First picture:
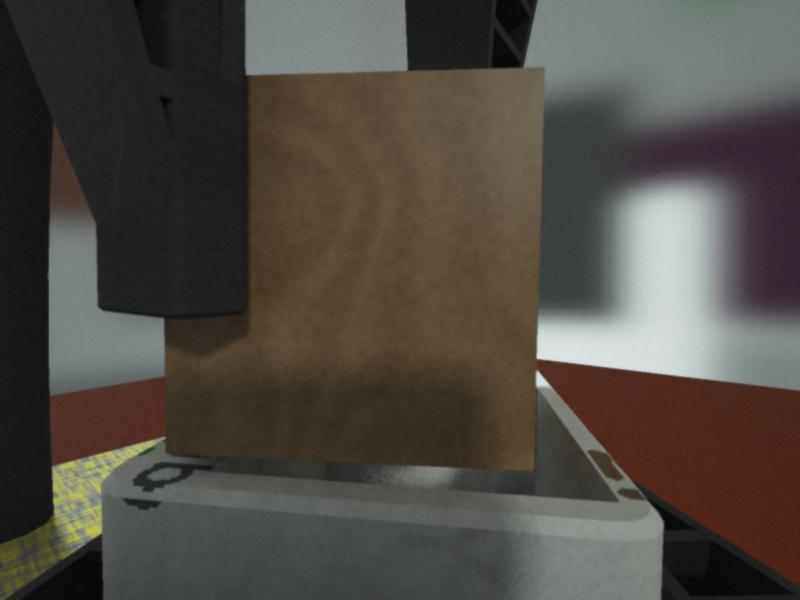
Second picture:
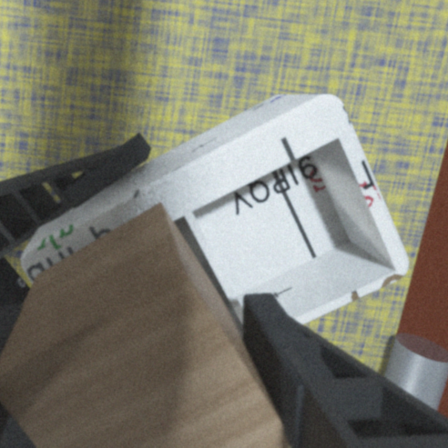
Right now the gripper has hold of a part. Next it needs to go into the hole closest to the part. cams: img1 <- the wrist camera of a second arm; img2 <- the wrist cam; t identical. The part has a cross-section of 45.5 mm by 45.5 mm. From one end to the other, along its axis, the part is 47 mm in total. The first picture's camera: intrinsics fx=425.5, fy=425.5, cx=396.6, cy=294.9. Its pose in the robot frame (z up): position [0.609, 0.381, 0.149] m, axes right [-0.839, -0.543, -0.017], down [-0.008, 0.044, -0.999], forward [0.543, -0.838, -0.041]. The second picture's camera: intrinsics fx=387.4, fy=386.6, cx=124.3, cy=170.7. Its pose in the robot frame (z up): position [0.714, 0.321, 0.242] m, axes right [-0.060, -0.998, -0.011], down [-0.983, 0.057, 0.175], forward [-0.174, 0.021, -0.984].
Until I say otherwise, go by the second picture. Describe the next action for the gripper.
Roll the part 3° clockwise, as seen from its back end. Shift the part 4.3 mm right and 7.4 mm away from the camera. Then push it straight in.

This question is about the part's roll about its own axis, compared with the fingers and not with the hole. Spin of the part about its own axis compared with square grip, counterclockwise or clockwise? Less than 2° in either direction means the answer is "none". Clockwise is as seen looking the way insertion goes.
counterclockwise
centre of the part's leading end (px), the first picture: (370, 406)
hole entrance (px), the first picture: (418, 417)
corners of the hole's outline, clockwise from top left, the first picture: (207, 471), (326, 379), (537, 387), (620, 502)
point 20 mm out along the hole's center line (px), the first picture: (419, 303)
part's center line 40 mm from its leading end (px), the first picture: (372, 175)
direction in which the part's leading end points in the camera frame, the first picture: [-0.01, 1.00, 0.04]
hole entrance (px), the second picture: (150, 312)
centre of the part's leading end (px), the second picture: (136, 295)
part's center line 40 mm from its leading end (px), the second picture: (142, 389)
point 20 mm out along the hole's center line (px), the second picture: (155, 351)
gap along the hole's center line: 1.9 mm
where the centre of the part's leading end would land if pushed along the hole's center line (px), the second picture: (135, 292)
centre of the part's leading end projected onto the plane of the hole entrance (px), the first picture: (370, 417)

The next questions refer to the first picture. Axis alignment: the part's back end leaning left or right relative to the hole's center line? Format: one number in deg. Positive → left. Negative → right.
0

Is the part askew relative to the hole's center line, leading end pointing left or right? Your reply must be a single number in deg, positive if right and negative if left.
0

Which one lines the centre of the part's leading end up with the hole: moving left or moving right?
right

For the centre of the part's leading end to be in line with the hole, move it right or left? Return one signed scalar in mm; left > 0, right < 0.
-8.5
